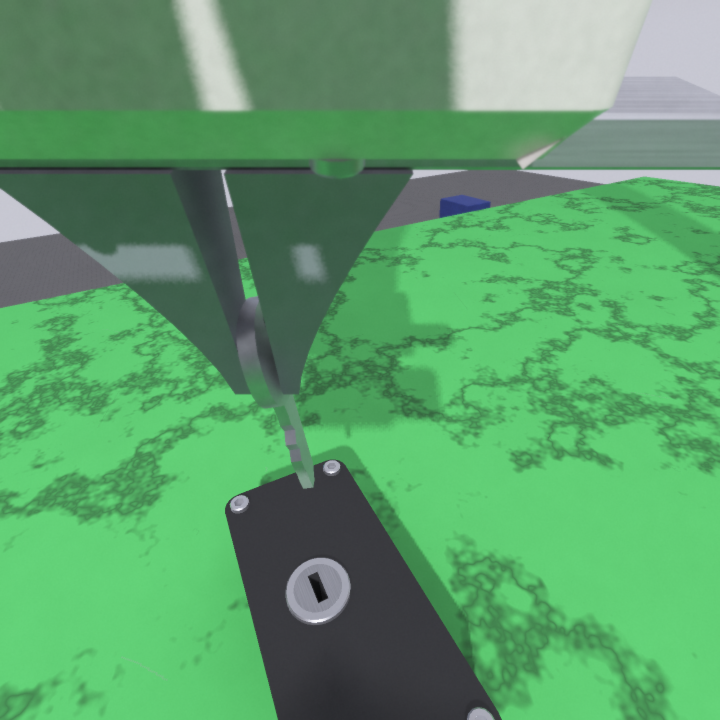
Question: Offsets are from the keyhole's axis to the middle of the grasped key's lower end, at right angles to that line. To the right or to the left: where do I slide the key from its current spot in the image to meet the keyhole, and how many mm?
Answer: To the left, 2.3 mm

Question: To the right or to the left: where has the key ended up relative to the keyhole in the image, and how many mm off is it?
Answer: To the right, 2.3 mm

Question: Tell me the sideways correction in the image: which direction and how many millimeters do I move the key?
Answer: Left, 2.3 mm

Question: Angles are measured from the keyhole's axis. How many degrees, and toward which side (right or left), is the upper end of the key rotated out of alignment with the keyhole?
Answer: 6° to the left

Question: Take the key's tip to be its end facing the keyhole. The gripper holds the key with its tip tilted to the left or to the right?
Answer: The tip is tilted to the right.

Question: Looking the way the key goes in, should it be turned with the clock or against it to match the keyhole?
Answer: Against it

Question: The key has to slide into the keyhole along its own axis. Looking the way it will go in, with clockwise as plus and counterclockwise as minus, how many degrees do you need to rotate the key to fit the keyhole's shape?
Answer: -26°

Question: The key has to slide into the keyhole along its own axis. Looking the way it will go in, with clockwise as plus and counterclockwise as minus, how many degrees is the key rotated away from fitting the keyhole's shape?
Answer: +26°

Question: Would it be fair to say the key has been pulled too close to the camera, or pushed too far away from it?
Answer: pushed

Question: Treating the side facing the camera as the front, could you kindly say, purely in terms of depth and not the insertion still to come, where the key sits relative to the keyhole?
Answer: Behind it

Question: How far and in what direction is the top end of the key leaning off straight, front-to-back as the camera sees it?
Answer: 8° away from the camera

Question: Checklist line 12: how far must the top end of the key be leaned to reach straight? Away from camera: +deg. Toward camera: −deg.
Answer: -8°

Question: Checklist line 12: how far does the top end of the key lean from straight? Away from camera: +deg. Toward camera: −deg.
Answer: 8°
